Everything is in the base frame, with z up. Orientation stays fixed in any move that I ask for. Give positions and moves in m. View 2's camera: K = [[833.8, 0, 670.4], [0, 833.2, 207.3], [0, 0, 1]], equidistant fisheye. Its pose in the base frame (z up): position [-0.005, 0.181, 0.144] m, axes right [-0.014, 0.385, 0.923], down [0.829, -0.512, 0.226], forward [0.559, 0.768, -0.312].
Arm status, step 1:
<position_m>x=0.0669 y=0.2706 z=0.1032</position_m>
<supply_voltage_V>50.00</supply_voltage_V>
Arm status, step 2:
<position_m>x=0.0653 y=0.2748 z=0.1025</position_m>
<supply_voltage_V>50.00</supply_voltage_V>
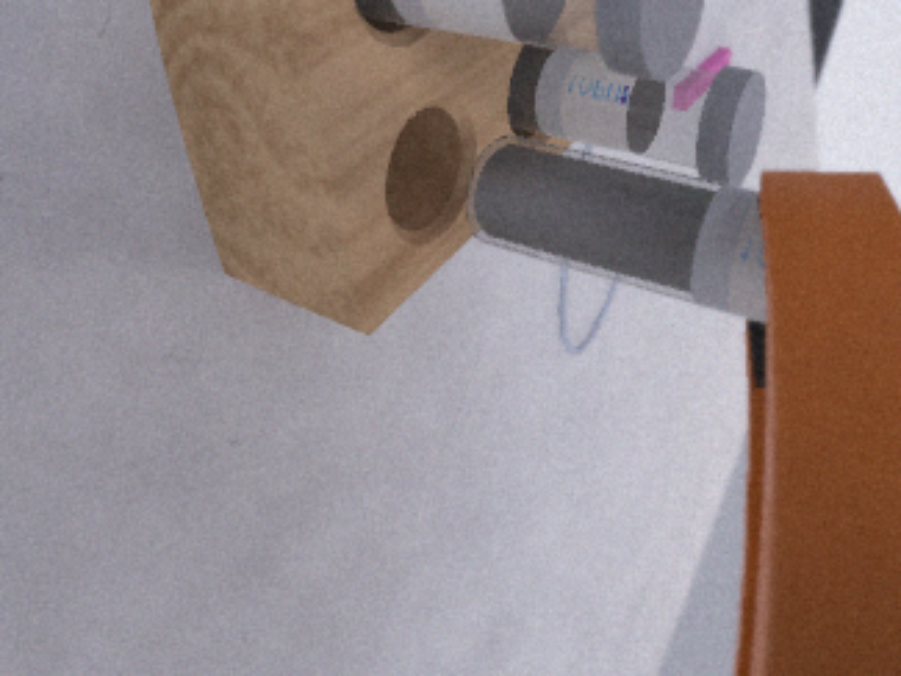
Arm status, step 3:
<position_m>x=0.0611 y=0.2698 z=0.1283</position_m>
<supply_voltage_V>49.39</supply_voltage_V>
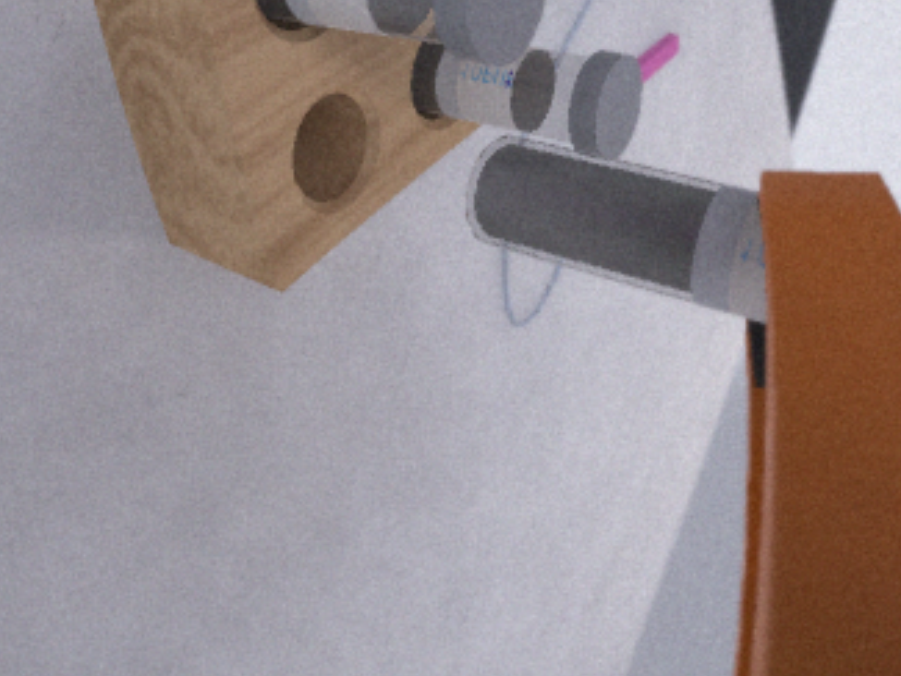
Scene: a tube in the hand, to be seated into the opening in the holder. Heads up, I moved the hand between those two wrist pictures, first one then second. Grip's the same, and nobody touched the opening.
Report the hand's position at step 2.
x=0.0653 y=0.2748 z=0.1025
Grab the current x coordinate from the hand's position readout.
0.0611 m
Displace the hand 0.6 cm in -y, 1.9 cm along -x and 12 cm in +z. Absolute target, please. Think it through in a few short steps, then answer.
Now at x=0.0611 y=0.2698 z=0.1283
Move by x=-0.0190 y=-0.0060 z=0.1200
x: 0.0611 - 0.0190 = 0.0421
y: 0.2698 - 0.0060 = 0.2638
z: 0.1283 + 0.1200 = 0.2483
Final answer: x=0.0421 y=0.2638 z=0.2483
